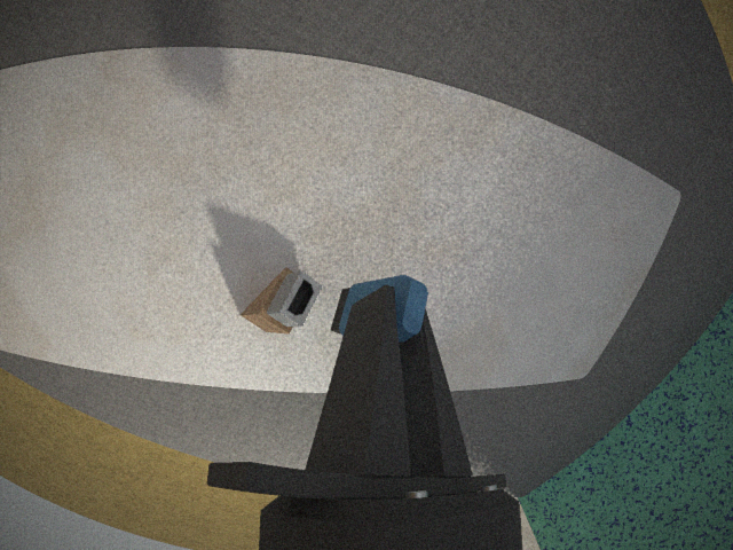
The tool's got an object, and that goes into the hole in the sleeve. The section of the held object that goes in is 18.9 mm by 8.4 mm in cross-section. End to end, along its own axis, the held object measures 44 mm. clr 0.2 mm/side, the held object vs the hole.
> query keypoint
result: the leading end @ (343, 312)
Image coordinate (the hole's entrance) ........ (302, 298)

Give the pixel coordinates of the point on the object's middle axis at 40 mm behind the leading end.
(408, 307)

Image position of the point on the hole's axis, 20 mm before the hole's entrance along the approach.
(322, 296)

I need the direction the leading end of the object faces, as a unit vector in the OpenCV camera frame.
[-0.60, 0.12, 0.79]

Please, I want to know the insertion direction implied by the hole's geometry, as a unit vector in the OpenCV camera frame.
[-0.63, 0.10, 0.77]

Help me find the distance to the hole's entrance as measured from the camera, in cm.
18.4 cm

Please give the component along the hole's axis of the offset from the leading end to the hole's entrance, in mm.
38 mm

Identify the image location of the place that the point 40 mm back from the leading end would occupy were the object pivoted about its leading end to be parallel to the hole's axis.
(411, 309)

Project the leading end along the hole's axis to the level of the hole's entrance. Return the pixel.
(301, 314)

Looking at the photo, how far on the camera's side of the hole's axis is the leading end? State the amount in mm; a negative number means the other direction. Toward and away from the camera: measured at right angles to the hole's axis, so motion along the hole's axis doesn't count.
+1

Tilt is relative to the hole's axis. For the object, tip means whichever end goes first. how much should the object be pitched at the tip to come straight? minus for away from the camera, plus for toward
+2°

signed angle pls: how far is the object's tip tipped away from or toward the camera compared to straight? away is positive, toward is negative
+2°

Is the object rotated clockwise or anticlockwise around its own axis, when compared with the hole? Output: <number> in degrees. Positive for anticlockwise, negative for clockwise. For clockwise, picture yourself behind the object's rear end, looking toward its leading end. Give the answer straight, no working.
+10

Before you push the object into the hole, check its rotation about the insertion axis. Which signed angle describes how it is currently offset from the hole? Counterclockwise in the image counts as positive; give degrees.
+10°
